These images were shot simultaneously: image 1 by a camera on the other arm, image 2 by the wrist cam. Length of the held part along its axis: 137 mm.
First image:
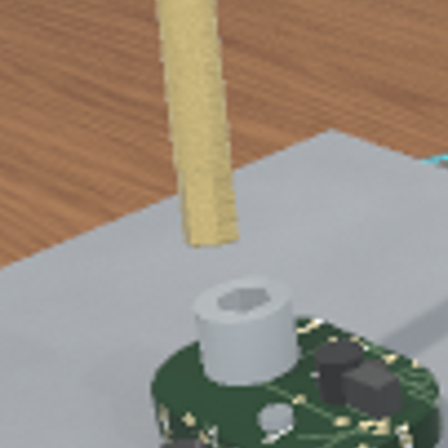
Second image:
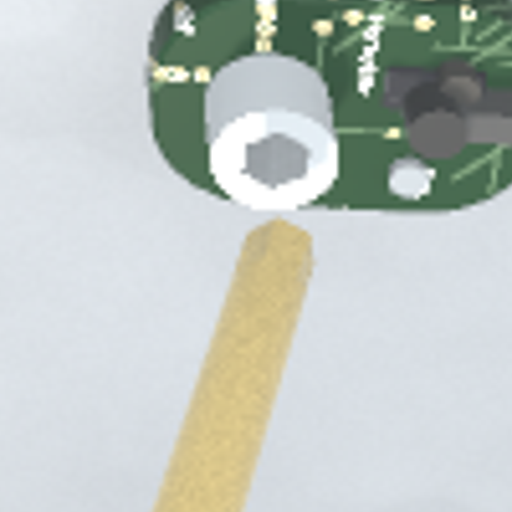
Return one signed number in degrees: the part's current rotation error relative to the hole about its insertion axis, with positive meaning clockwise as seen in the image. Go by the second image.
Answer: -11
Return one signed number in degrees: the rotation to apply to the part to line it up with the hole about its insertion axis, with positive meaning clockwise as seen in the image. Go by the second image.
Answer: 11
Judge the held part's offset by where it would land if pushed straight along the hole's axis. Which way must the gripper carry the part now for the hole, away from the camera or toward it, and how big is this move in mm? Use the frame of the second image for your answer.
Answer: Toward the camera, 3 mm.
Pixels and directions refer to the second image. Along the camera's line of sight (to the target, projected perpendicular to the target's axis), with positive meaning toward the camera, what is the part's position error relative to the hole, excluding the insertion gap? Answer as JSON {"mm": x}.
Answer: {"mm": -3}
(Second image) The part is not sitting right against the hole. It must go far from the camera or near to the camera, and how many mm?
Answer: Near to the camera, by 3 mm.
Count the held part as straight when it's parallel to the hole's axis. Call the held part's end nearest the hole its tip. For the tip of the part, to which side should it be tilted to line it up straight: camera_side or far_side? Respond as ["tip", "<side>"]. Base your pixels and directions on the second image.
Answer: ["tip", "camera_side"]
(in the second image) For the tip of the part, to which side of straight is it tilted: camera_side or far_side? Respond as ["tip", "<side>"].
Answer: ["tip", "far_side"]
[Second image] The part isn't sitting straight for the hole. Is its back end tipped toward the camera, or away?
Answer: Toward
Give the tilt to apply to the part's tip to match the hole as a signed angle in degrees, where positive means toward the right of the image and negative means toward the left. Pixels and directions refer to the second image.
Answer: -11°
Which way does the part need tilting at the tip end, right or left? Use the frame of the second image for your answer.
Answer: Left
